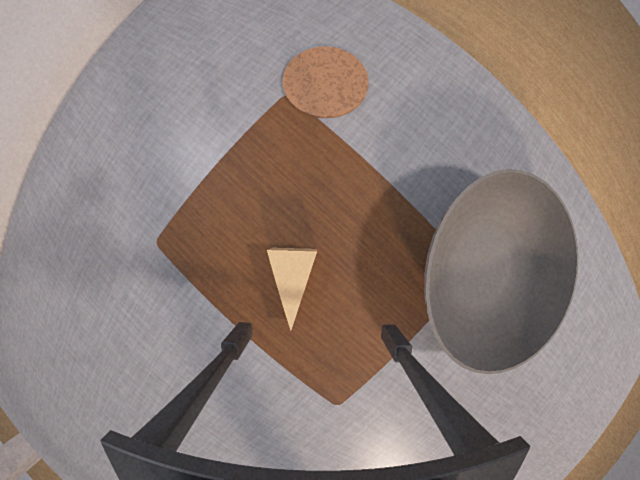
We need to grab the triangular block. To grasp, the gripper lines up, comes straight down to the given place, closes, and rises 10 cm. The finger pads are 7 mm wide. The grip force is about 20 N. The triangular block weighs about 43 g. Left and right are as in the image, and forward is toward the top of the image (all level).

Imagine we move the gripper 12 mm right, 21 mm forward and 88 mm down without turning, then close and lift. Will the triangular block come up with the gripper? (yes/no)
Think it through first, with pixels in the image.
Open fingertips: [286, 274] and [374, 275]
Their height above the table: 14 mm
Way in: a finger hits the triangular block at [283, 272].
Answer: no

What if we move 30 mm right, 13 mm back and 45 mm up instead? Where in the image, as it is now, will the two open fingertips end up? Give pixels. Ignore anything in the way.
[295, 388] and [452, 380]

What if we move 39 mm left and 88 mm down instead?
[233, 295] and [318, 298]
